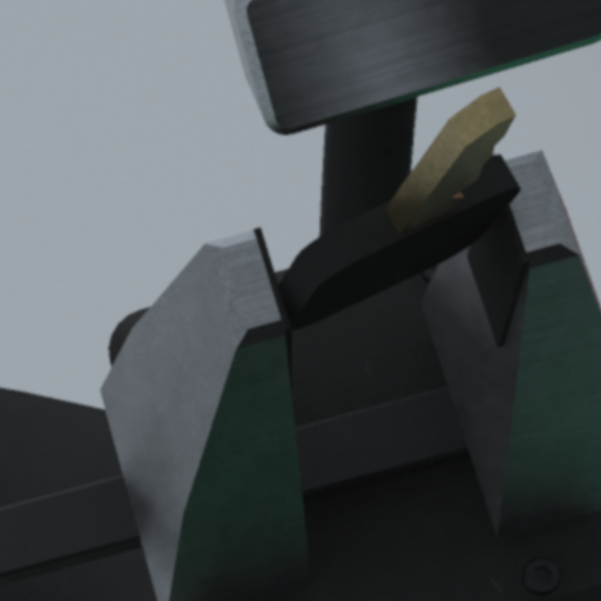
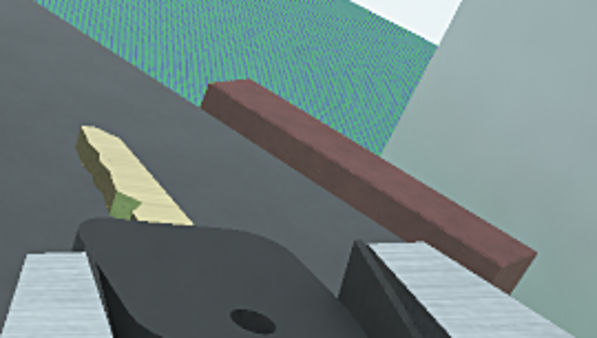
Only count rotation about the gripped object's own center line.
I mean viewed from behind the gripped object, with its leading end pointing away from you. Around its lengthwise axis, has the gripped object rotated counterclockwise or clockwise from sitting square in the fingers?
clockwise

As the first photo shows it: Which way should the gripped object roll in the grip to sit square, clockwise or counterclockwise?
clockwise

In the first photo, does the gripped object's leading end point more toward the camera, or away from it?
toward
